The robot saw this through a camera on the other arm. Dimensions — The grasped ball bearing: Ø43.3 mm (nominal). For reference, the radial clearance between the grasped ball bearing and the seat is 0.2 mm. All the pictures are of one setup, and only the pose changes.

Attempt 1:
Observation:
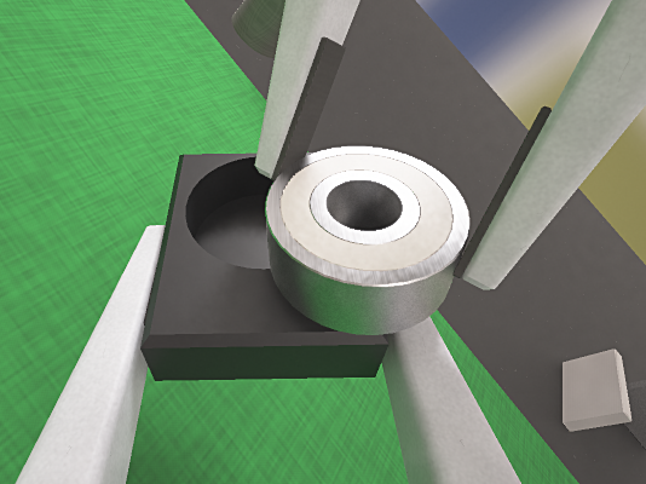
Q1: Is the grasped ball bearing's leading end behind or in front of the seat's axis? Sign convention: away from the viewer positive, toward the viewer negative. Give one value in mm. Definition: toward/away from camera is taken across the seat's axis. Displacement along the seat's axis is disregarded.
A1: -16
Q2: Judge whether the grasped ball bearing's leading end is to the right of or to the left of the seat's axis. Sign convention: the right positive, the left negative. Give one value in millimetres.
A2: 26
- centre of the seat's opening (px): (263, 205)

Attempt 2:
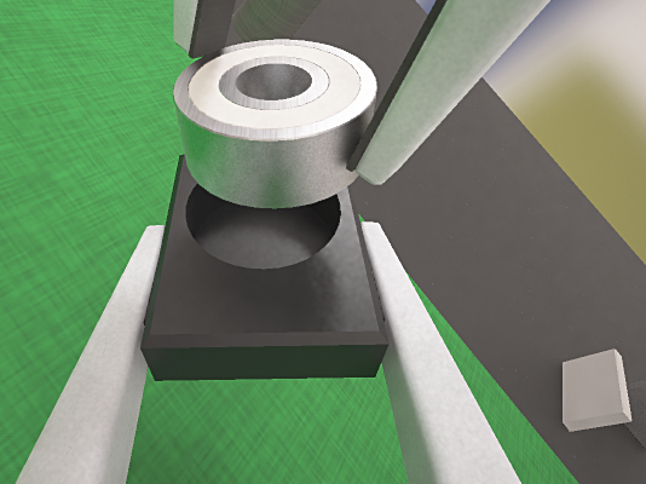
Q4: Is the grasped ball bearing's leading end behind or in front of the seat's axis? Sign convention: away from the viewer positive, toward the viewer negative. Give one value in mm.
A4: -3
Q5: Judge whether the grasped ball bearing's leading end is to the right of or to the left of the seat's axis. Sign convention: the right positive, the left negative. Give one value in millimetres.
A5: 3
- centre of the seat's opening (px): (263, 205)
